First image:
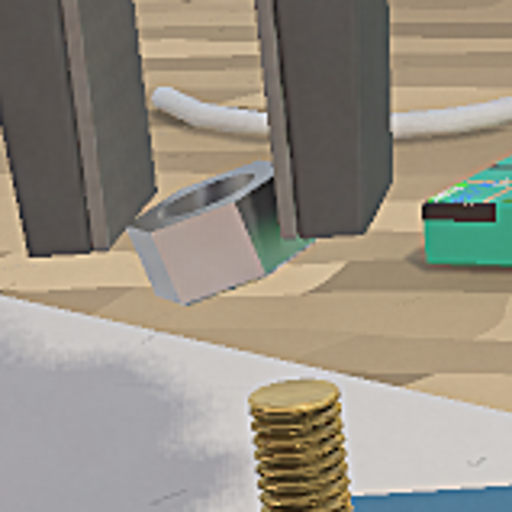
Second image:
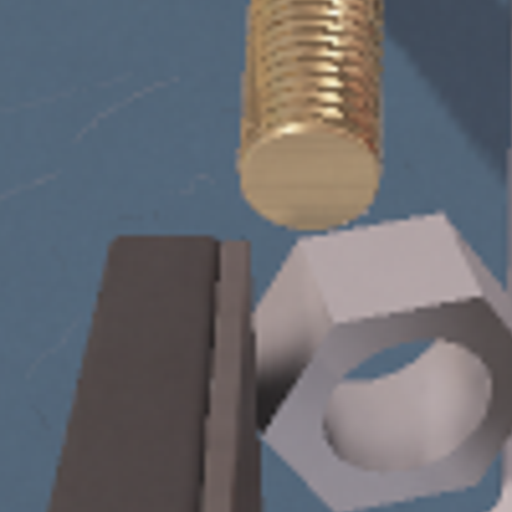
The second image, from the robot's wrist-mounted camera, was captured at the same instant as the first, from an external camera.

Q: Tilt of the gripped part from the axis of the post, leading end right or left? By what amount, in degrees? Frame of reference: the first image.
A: 16° right
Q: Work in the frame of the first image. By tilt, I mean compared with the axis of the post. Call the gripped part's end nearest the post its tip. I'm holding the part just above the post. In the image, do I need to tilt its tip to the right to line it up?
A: No
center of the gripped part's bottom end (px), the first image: (238, 269)
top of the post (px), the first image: (293, 391)
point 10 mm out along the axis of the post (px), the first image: (280, 277)
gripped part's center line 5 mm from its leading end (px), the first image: (214, 215)
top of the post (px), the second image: (309, 181)
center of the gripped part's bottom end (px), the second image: (370, 318)
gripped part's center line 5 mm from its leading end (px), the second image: (397, 383)
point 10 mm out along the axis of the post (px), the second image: (304, 309)
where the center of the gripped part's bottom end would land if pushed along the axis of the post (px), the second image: (371, 177)
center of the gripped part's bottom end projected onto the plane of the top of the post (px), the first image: (253, 395)
